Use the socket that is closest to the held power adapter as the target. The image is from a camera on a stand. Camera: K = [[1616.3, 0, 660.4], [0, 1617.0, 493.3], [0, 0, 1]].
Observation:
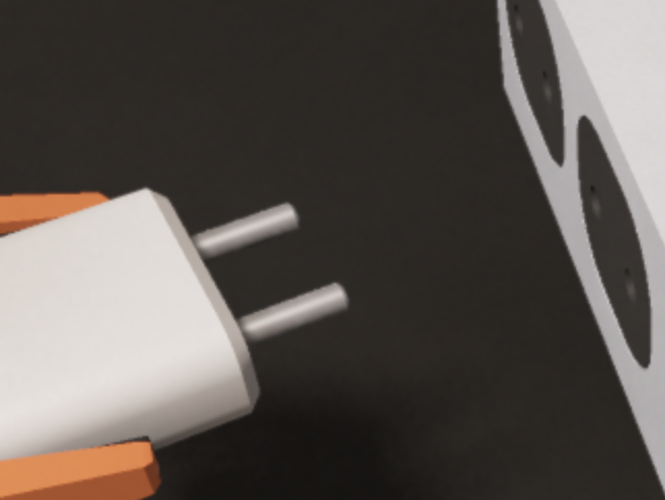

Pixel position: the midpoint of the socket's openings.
x=612, y=243
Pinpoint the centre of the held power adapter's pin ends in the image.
x=319, y=254
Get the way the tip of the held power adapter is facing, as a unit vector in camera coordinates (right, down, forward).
[0.87, -0.38, 0.31]
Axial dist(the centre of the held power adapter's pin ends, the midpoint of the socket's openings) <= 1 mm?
No
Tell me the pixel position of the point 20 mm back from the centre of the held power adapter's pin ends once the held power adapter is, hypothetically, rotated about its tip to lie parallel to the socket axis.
x=184, y=283
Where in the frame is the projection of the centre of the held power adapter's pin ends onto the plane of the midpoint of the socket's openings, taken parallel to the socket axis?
x=604, y=195
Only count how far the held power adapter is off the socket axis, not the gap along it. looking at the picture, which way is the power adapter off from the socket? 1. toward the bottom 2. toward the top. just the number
2
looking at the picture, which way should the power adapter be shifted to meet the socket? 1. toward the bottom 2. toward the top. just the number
1
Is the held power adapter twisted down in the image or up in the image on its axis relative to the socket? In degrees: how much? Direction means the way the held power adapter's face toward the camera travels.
0°
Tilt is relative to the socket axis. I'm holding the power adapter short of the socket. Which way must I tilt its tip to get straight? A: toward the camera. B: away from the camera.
A
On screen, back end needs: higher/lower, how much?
Higher, 8°
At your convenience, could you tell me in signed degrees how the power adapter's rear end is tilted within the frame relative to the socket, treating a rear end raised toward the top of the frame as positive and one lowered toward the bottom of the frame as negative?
-8°
